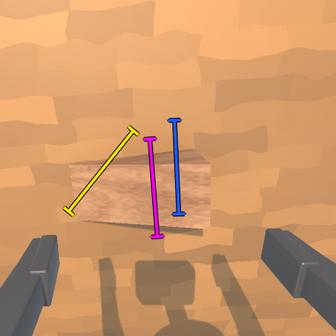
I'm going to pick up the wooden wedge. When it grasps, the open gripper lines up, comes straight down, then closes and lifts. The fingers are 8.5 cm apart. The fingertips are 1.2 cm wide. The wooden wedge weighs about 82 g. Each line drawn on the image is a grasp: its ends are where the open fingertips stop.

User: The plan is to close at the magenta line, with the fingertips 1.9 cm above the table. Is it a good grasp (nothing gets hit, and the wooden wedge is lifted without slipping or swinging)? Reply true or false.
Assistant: true
